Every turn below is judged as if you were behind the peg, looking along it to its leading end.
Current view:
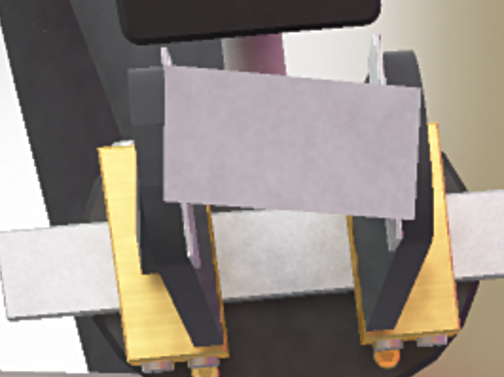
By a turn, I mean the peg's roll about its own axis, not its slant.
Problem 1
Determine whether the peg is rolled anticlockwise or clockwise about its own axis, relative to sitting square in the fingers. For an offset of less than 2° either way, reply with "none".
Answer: anticlockwise
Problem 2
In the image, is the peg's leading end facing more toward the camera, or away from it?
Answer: toward
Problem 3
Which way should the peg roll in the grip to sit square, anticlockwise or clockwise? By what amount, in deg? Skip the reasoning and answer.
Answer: 9° clockwise
